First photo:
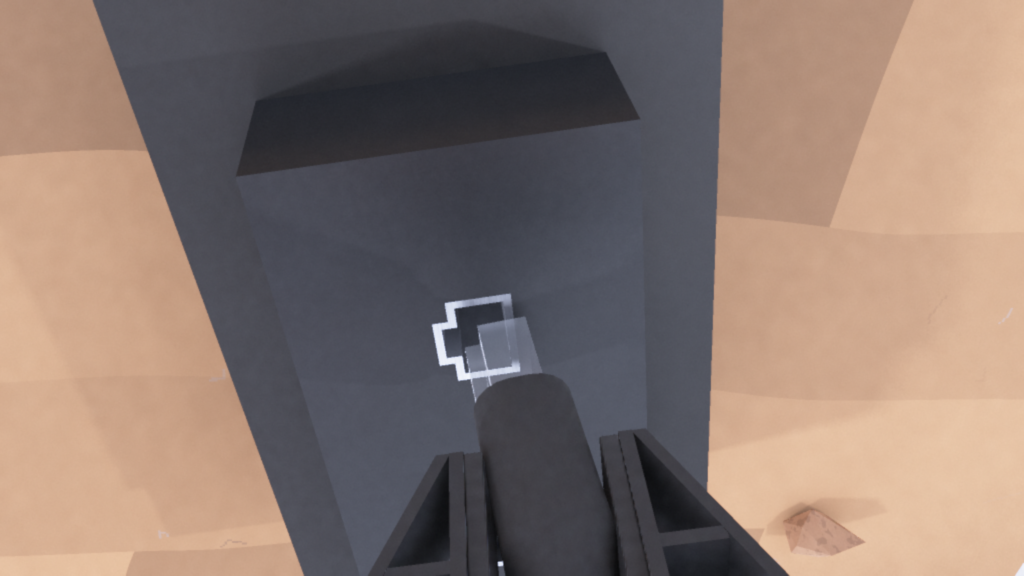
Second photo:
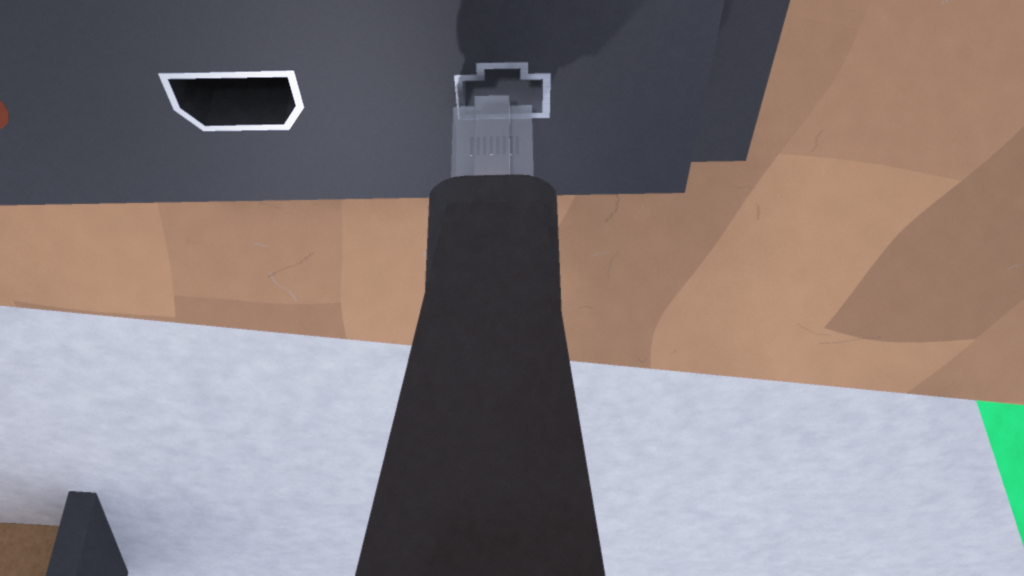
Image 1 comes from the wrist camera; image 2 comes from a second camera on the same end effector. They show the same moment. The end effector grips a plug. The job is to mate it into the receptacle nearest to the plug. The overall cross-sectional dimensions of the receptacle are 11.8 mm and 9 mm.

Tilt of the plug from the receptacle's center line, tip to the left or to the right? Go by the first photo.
Left
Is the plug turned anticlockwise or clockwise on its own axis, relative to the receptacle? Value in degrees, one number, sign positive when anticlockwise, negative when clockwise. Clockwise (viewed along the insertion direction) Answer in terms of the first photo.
1
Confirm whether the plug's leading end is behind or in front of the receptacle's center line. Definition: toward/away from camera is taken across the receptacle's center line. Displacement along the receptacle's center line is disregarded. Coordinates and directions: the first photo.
Behind
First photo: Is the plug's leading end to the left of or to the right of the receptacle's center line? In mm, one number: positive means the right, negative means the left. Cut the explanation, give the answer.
2.8
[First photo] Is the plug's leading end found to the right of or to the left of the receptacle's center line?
Right
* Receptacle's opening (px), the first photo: (483, 338)
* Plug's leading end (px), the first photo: (505, 352)
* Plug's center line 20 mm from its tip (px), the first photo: (532, 454)
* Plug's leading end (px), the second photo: (493, 119)
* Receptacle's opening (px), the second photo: (503, 96)
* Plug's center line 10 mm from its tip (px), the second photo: (493, 172)
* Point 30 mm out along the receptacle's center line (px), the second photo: (504, 258)
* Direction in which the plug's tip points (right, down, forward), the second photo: [-0.01, -0.86, 0.52]
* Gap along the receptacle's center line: 1.9 mm
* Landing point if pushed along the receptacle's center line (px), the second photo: (493, 110)
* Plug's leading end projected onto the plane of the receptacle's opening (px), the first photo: (504, 343)
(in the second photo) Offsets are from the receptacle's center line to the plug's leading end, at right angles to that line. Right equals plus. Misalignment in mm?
-1.5 mm
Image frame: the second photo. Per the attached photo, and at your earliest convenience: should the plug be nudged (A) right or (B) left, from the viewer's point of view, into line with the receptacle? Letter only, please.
A
